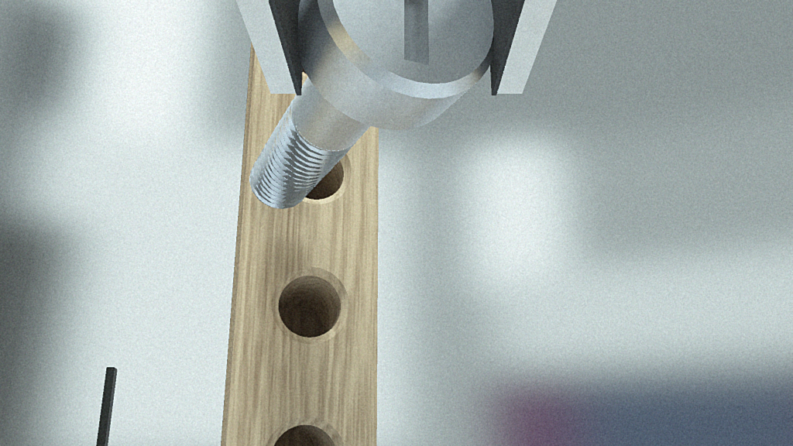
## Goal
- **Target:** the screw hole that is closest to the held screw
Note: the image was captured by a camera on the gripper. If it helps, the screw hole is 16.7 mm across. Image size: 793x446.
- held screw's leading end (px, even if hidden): (278, 181)
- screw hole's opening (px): (316, 169)
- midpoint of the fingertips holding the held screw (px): (396, 40)
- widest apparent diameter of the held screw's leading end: 56 px
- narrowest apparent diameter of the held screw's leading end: 50 px
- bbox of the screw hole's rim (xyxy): [286, 142, 344, 197]
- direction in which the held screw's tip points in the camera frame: [-0.40, 0.27, 0.88]
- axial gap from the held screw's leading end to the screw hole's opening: 8.2 mm
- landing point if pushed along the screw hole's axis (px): (276, 192)
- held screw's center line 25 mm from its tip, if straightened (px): (288, 142)
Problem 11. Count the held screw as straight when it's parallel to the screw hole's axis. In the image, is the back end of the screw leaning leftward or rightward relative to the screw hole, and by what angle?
Rightward, 9°
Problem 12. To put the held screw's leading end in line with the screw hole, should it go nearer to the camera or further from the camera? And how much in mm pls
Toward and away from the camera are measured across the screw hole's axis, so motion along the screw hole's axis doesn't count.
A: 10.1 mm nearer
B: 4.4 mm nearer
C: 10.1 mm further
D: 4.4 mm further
C
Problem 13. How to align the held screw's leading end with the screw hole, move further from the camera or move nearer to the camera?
further
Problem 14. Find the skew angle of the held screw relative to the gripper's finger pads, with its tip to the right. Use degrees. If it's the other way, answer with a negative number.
-24
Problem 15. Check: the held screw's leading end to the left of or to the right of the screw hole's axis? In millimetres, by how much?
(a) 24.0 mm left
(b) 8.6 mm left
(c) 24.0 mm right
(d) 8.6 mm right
b
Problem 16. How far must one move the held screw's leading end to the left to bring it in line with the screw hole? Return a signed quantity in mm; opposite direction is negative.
-8.6
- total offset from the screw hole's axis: 13.3 mm
